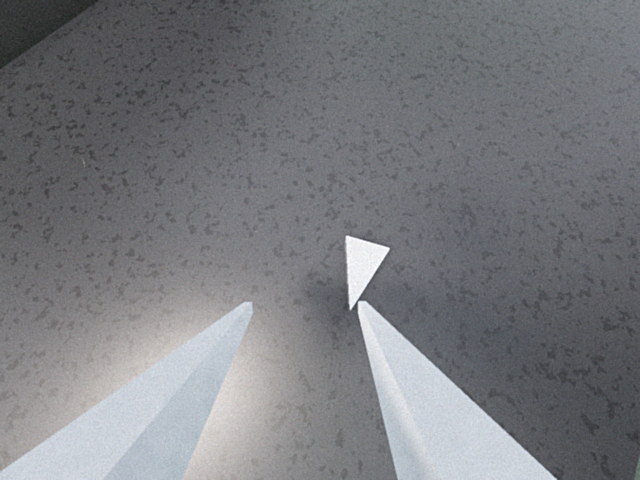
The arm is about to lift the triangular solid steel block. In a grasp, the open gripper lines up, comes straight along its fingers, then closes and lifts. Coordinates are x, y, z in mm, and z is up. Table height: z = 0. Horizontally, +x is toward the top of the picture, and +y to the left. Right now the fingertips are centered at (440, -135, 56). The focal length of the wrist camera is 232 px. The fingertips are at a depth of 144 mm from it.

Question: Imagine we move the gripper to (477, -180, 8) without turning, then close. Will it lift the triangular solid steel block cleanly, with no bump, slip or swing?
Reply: Yes.

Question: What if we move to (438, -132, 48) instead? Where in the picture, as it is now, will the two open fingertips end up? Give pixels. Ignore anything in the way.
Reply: (249, 310) and (351, 310)

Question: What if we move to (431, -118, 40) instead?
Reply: (232, 322) and (330, 322)
